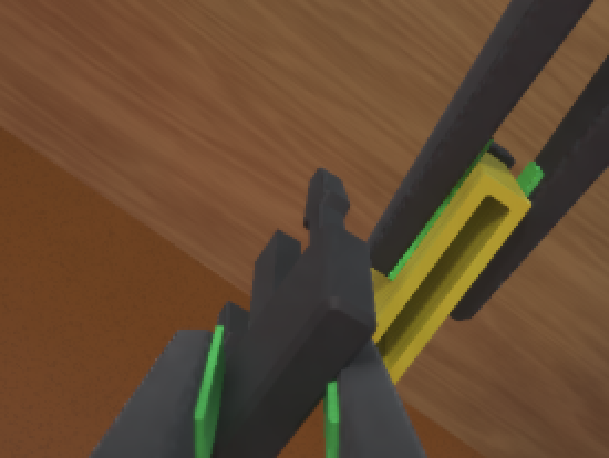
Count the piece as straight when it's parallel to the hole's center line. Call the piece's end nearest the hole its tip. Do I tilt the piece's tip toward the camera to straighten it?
No.
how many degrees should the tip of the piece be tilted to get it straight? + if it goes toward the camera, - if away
-8°
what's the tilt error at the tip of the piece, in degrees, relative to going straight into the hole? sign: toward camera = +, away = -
+8°
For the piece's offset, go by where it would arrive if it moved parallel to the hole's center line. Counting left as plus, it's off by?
26.0 mm
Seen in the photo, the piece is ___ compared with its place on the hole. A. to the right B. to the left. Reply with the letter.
B
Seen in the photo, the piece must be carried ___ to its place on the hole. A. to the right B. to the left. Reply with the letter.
A
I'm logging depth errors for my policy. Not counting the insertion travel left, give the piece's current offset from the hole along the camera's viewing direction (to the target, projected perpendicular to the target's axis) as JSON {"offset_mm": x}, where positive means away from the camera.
{"offset_mm": -9.5}
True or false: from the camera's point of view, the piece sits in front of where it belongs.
True
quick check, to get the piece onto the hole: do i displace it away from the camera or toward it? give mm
away from the camera, 9.5 mm
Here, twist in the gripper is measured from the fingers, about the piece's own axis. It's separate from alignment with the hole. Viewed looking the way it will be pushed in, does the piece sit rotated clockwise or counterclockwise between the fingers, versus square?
clockwise
